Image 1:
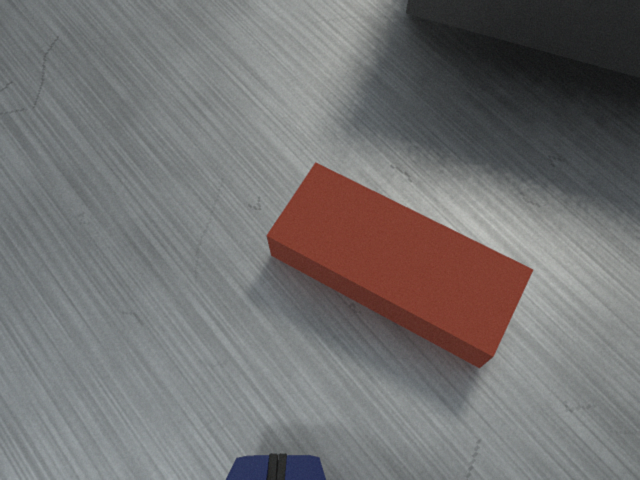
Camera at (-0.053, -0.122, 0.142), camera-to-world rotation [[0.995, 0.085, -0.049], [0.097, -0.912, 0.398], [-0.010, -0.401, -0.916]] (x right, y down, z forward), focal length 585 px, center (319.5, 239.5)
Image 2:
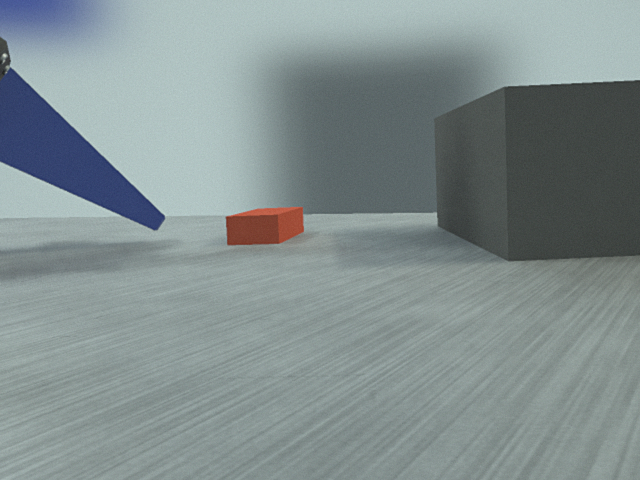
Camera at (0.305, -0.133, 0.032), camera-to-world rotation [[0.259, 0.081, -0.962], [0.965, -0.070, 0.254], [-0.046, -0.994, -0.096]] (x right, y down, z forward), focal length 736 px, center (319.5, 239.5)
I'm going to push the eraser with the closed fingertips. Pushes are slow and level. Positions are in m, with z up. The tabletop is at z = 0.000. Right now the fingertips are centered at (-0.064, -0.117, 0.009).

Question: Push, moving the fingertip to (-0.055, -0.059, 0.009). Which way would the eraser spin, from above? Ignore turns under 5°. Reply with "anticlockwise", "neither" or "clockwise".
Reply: clockwise

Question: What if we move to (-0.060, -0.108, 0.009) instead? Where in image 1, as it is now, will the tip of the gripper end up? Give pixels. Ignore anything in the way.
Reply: (303, 423)
